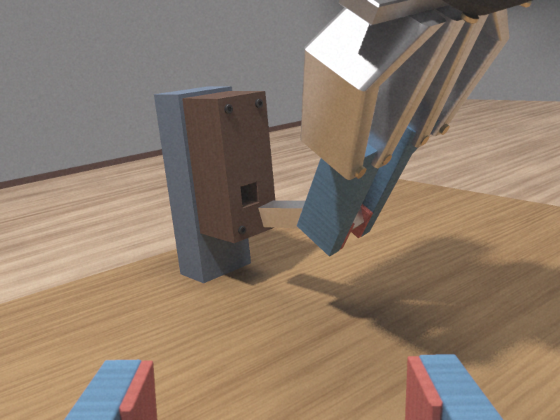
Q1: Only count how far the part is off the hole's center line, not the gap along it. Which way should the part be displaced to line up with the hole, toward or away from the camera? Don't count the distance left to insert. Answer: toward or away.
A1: toward
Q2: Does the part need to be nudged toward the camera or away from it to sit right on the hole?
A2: Toward it
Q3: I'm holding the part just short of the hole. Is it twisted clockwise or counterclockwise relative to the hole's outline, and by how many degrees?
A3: Counterclockwise, 6 degrees.
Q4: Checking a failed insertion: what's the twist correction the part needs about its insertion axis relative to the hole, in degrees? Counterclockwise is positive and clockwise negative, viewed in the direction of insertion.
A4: -6°
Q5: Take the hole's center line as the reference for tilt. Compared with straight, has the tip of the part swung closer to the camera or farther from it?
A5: farther
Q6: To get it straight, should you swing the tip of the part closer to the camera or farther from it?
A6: closer
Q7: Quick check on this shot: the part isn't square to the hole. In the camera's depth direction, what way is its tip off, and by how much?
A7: Away from the camera, 3°
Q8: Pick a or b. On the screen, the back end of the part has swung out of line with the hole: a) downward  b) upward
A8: b
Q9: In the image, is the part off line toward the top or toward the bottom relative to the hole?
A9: Toward the bottom
